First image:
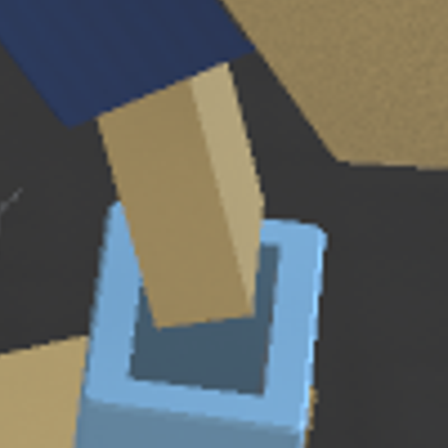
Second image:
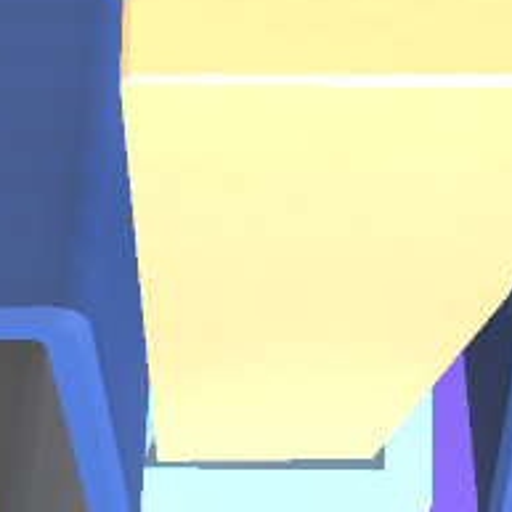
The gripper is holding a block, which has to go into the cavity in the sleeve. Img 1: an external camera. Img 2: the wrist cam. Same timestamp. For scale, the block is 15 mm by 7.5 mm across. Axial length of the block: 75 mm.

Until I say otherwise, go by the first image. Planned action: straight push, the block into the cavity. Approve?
No. Swing the block's rear end 19° right and 4° to the near side, pivoting on its leading end. Then slide it straight in.
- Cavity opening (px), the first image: x=205, y=311
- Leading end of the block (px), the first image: x=211, y=266
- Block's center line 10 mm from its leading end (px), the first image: x=183, y=163
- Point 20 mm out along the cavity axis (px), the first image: x=233, y=115
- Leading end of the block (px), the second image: x=264, y=404
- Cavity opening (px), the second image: x=262, y=393
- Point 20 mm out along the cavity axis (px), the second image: x=253, y=451
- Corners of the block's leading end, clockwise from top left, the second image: x=159, y=350, x=366, y=349, x=371, y=458, x=157, y=461
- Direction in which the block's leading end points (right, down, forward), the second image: [-0.06, 0.48, 0.88]
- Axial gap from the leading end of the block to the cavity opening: 4.5 mm
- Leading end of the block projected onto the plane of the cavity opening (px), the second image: x=265, y=393
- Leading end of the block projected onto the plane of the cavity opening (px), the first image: x=204, y=308
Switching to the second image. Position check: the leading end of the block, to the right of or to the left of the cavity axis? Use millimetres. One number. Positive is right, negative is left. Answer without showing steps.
0.3
